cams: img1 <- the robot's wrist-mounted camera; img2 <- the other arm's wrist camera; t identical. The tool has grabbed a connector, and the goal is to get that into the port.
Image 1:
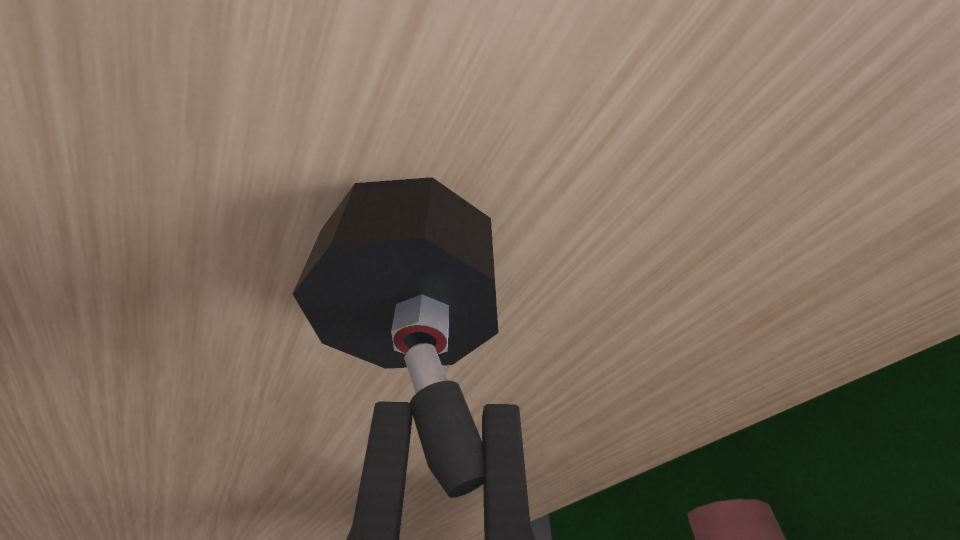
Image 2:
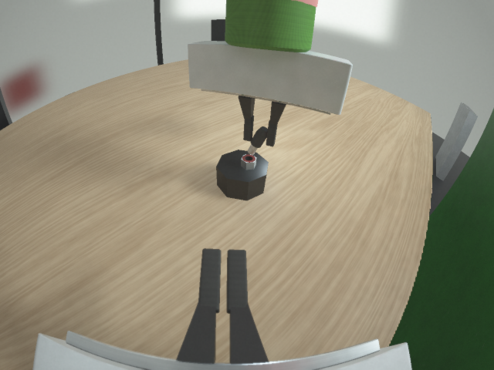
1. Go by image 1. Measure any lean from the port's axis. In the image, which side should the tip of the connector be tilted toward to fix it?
Right
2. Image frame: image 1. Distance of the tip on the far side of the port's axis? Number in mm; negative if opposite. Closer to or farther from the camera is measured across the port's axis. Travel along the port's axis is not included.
-3.6
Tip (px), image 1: [418, 350]
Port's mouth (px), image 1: [420, 341]
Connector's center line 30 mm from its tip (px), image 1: [458, 461]
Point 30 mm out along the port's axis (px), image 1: [408, 452]
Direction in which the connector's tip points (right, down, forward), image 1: [-0.38, -0.66, 0.65]
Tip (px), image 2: [250, 152]
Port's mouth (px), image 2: [248, 158]
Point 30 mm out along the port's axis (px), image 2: [250, 134]
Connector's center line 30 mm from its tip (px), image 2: [262, 132]
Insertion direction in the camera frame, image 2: [-0.04, 0.75, 0.66]
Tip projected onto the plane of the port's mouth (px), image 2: [250, 156]
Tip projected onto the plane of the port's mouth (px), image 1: [420, 333]
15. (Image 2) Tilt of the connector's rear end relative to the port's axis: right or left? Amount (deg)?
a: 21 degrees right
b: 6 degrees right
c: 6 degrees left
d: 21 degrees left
a
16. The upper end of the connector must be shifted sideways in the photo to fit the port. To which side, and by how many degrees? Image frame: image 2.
Left, 21°
